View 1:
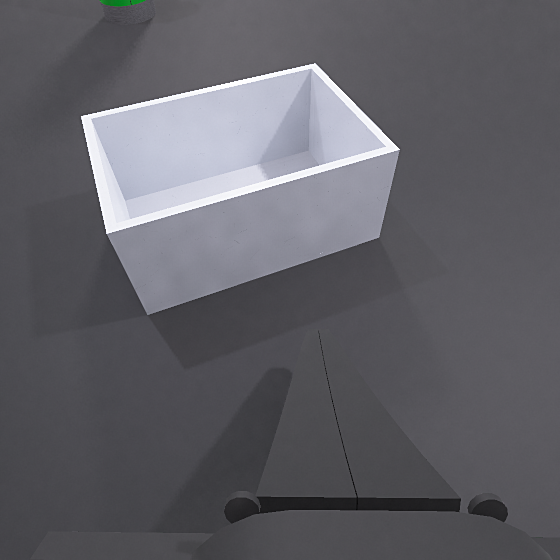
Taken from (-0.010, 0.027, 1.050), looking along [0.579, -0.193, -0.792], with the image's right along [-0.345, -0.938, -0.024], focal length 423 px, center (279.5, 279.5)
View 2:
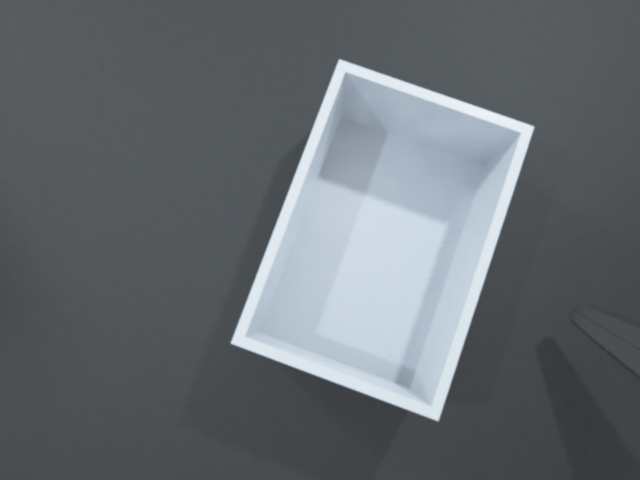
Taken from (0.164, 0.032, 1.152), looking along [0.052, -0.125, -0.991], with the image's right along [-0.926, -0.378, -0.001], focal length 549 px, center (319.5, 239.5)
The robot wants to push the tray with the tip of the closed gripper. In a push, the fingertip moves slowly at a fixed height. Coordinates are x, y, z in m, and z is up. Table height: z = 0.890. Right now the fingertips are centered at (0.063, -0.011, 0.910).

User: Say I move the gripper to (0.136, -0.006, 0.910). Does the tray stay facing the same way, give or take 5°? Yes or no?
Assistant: Yes

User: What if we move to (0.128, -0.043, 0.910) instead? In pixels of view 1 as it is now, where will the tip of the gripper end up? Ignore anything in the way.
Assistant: (324, 203)
